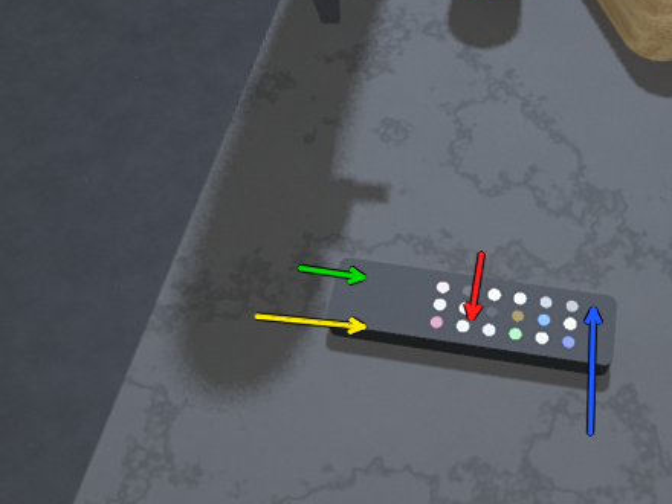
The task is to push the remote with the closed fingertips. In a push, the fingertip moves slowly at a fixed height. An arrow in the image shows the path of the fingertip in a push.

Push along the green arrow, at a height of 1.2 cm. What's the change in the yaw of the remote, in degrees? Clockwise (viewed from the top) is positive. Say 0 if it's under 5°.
0
